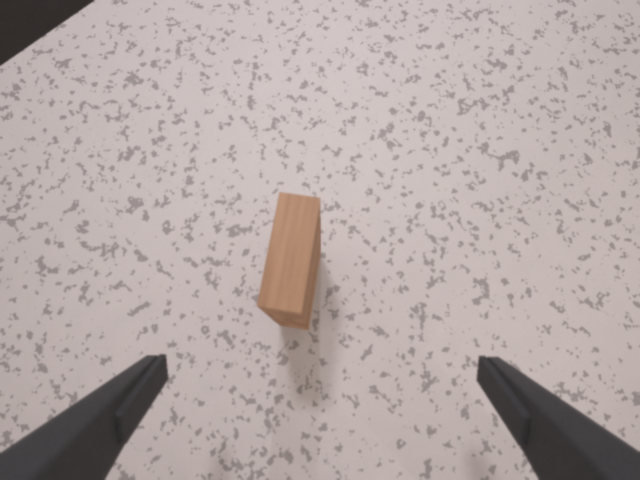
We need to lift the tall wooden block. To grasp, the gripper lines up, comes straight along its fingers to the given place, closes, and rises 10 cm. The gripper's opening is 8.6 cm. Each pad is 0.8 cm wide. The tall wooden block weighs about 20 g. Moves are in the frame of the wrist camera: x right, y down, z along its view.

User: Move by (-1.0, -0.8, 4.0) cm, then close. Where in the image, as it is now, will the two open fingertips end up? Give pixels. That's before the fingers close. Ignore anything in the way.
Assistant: (182, 313) and (410, 314)

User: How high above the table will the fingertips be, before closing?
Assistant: 3.3 cm

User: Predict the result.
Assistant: It's held firmly, and lifts cleanly.

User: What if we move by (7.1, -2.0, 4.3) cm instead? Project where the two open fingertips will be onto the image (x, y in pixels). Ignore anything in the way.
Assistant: (393, 280) and (618, 281)

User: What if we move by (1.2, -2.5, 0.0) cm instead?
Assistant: (211, 276) and (520, 277)

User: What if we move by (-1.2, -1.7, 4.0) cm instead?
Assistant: (175, 288) and (402, 289)

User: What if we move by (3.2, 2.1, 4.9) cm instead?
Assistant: (294, 381) and (509, 382)

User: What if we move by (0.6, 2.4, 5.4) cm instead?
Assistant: (232, 384) and (442, 385)

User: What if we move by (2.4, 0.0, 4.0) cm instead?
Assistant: (270, 333) and (498, 334)

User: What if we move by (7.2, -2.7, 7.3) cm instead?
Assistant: (383, 258) and (571, 259)

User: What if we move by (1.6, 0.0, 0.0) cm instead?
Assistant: (226, 366) and (535, 367)
